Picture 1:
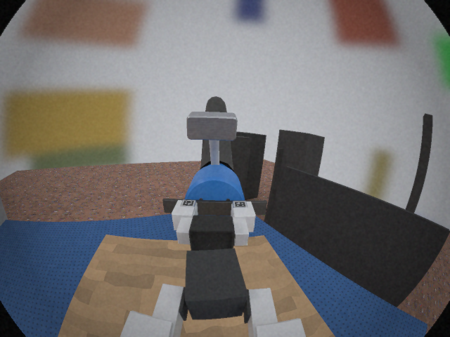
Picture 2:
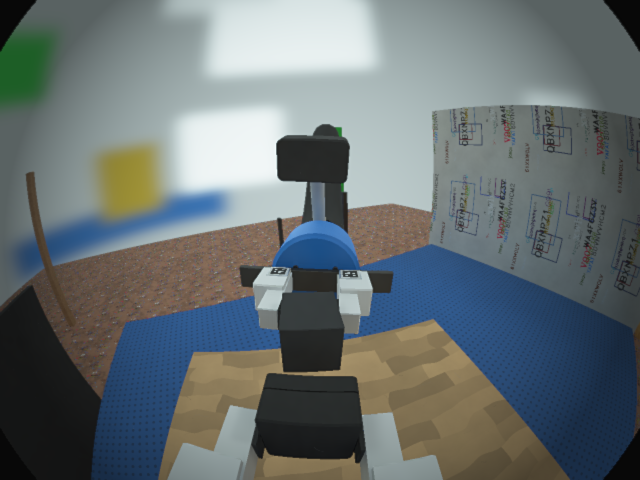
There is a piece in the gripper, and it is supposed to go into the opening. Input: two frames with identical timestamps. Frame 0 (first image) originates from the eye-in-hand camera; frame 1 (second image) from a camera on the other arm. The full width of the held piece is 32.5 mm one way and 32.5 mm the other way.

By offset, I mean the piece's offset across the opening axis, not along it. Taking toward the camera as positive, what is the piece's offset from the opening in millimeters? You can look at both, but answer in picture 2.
7.2 mm
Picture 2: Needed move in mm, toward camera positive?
-7.2 mm
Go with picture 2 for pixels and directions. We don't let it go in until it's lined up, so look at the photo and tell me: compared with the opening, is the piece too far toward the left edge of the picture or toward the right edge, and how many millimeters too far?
Toward the left edge, 1.3 mm
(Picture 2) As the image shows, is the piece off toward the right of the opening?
No
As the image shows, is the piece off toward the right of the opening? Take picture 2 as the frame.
No
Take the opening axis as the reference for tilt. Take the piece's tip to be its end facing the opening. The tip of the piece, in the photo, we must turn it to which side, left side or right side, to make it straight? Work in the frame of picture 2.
left
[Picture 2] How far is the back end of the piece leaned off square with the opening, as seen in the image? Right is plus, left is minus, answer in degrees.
-7°
